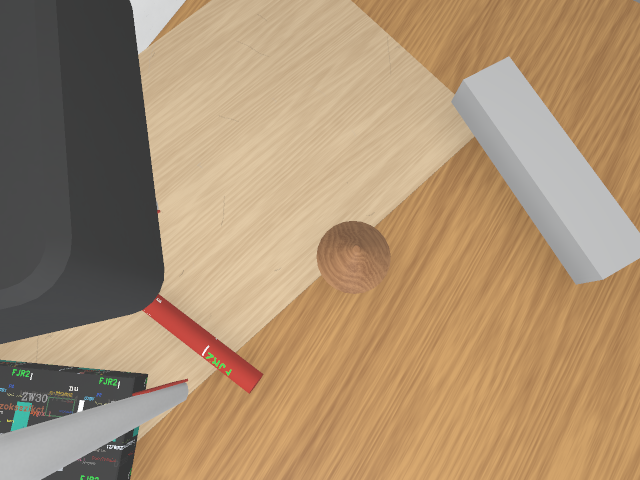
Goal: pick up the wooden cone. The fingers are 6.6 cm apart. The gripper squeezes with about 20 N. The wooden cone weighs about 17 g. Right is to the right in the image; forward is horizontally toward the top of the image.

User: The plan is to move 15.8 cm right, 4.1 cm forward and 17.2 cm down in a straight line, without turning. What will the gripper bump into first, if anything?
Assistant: The table
